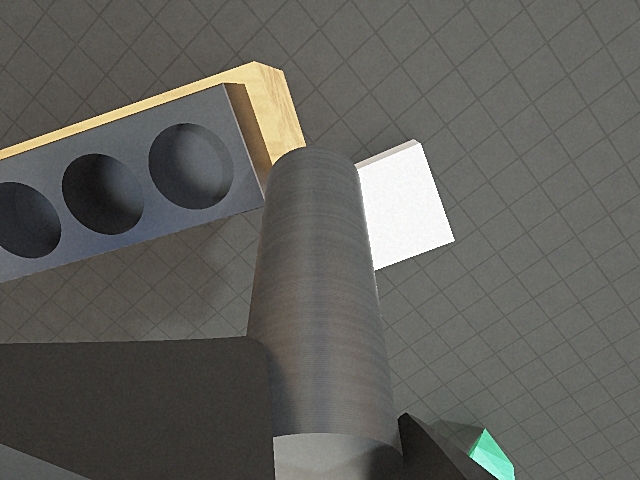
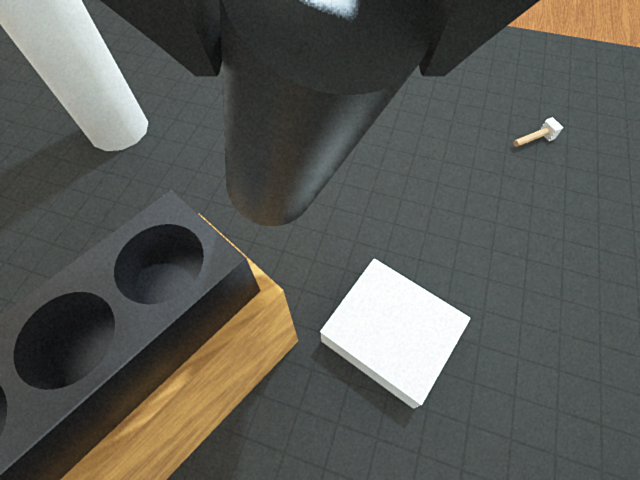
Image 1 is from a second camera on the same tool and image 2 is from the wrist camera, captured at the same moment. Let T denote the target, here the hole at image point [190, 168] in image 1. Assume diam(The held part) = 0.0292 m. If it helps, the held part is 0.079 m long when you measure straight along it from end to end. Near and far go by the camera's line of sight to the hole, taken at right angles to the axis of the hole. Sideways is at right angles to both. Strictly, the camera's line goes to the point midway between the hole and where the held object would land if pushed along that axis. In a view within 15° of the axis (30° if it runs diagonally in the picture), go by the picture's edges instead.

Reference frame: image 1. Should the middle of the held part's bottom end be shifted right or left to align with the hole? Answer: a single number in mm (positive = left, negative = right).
44.7

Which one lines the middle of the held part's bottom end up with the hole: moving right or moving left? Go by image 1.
Left

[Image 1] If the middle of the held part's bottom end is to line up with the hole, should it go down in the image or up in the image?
Up

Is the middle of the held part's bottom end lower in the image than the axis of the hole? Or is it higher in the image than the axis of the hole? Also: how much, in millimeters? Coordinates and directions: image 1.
2.3 mm lower

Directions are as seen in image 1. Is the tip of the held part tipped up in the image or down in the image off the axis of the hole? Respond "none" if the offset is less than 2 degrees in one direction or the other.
Up

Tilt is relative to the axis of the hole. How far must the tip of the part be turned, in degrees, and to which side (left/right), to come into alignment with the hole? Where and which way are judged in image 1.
4 degrees, right
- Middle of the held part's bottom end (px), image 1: [313, 186]
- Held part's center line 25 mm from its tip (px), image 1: [314, 242]
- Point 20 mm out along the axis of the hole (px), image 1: [168, 179]
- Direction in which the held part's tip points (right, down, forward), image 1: [-0.01, -0.69, 0.72]
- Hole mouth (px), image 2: [159, 261]
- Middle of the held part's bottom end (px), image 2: [271, 183]
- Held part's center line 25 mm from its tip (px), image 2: [281, 153]
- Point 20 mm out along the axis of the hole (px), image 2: [132, 232]
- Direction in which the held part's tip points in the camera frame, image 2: [-0.23, 0.17, 0.96]
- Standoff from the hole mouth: 17.0 mm
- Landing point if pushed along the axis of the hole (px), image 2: [277, 211]
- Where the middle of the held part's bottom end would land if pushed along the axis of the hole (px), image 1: [316, 175]
